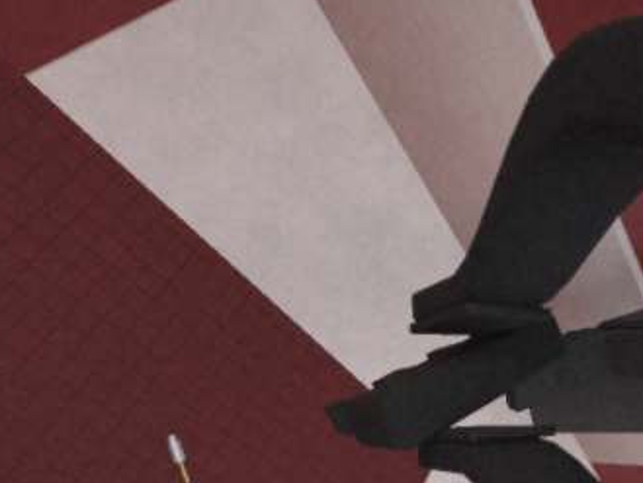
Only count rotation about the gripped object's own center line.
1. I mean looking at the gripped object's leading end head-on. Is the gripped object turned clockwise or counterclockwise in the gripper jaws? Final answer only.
Clockwise

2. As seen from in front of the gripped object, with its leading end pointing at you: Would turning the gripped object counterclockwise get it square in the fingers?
Yes

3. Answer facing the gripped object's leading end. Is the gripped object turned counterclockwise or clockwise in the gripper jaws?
Clockwise

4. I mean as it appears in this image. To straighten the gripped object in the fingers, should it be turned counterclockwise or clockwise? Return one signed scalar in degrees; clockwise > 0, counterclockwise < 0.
26
